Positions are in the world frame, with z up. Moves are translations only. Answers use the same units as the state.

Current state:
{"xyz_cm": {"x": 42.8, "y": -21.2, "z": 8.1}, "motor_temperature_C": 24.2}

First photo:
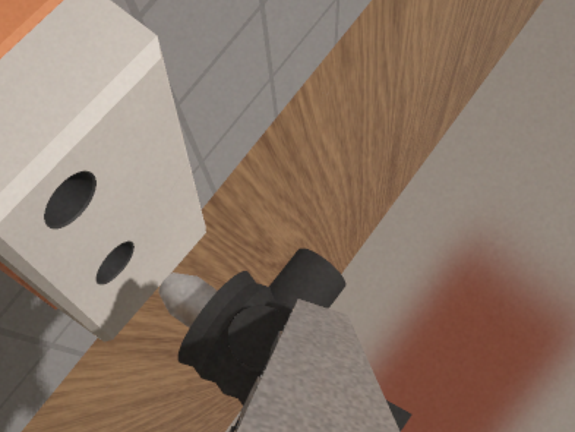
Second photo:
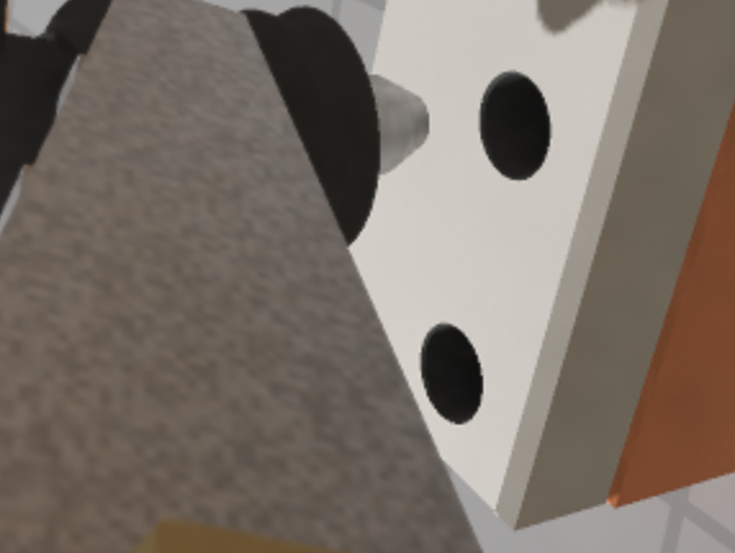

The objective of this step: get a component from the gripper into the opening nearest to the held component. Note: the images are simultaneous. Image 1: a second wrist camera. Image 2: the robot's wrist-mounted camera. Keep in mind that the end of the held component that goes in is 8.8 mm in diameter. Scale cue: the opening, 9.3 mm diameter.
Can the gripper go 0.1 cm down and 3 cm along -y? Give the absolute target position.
{"x": 42.8, "y": -24.2, "z": 8.0}
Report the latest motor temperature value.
24.2 C
